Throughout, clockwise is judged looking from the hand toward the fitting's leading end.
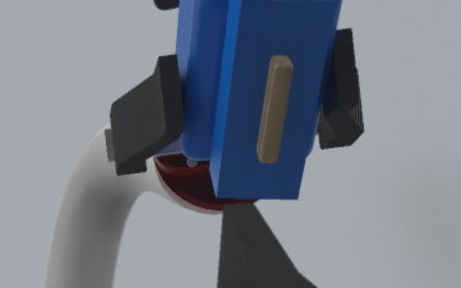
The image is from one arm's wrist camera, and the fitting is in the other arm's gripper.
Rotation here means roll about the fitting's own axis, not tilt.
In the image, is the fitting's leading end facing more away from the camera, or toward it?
Toward
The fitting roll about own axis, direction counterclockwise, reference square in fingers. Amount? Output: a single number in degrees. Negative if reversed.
+10
